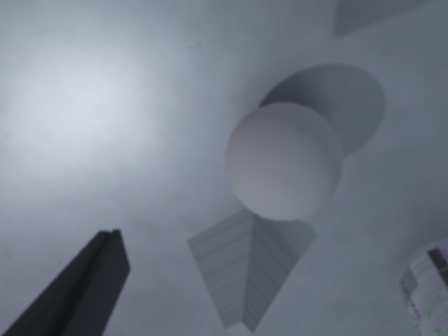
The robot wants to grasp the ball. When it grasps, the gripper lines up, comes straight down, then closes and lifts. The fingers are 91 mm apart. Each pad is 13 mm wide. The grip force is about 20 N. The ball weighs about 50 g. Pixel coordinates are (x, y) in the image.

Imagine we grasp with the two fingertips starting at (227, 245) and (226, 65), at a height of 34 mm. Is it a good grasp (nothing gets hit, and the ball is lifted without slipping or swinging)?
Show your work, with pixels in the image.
Way in: clear.
The fingers overlap it by 12 mm from their tips.
They meet a corner or a slope.
That's too steep for friction to hold.
Answer: No
